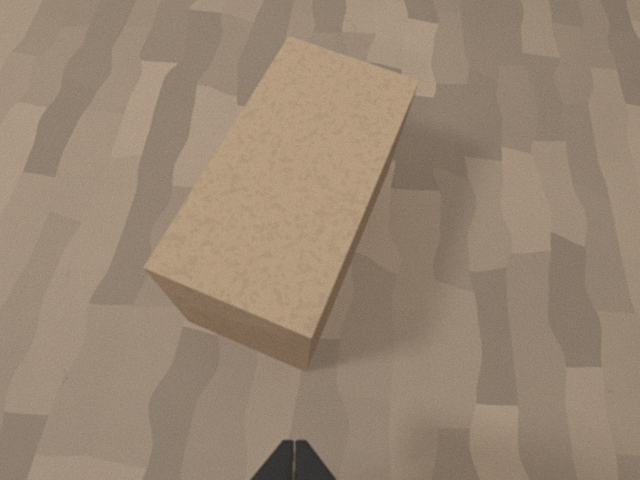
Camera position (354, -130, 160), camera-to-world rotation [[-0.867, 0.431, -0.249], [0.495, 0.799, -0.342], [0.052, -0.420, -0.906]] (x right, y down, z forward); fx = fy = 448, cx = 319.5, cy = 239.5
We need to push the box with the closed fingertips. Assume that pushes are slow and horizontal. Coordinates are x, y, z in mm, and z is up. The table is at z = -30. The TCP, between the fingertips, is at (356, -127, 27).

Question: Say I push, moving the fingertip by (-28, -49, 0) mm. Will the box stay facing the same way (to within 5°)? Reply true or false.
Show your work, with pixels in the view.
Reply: The push goes from (294, 461) to (297, 264).
In the view, it goes mostly up.
The center of mass is at (297, 207). Projected to the push's height, it's at (298, 172).
The push's line passes through the center of mass.
Pushing up, through the center of mass, slides it with almost no turn.
Answer: true
